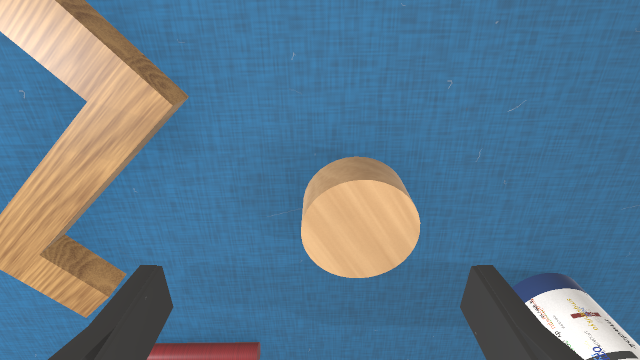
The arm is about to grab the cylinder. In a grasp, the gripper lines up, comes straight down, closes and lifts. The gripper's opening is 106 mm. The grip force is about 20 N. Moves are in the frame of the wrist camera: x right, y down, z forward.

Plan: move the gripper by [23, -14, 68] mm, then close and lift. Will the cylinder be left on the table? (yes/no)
no

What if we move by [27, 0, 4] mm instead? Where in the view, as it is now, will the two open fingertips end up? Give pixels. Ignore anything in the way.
[247, 282] and [532, 282]

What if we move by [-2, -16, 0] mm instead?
[162, 240] and [458, 241]

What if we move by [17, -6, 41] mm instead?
[243, 245] and [461, 246]

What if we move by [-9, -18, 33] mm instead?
[183, 224] and [413, 224]

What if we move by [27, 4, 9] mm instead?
[250, 289] and [523, 289]

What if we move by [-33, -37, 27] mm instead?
[122, 181] and [361, 182]
